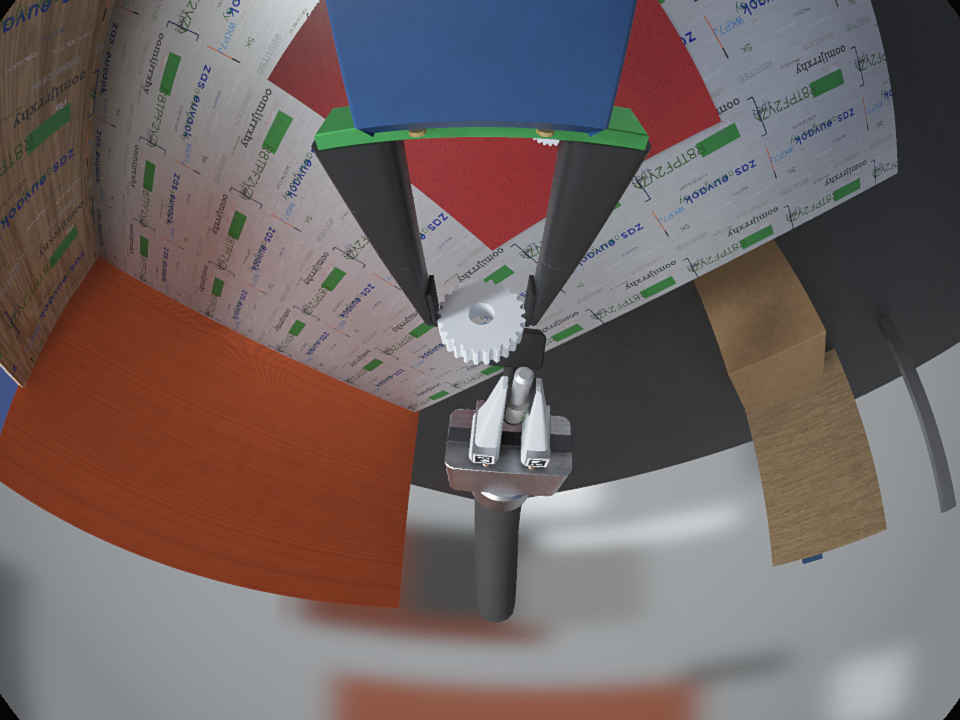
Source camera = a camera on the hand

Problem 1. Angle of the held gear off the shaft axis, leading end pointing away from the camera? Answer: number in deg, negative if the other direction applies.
0.0
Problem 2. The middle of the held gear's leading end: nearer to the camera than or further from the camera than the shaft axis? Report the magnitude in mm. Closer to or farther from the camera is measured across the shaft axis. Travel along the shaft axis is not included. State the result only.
22 mm further
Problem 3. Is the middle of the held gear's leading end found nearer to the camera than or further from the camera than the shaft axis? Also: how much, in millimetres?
22 mm further
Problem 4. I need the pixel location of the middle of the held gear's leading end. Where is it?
(481, 326)
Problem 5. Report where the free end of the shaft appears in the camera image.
(524, 374)
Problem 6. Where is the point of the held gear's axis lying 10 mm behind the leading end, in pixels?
(481, 317)
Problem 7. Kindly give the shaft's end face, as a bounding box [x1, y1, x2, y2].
[518, 368, 530, 379]
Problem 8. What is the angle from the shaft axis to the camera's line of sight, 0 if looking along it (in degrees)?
24.1
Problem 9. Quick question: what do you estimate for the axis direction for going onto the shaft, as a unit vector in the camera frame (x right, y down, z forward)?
[0.00, 0.44, 0.90]
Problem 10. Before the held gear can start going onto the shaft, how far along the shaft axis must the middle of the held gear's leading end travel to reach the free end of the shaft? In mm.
7 mm
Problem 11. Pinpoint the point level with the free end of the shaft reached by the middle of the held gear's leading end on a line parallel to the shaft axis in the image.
(481, 332)
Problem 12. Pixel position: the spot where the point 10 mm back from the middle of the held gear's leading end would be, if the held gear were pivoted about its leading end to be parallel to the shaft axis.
(481, 317)
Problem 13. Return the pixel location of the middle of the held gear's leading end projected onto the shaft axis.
(525, 369)
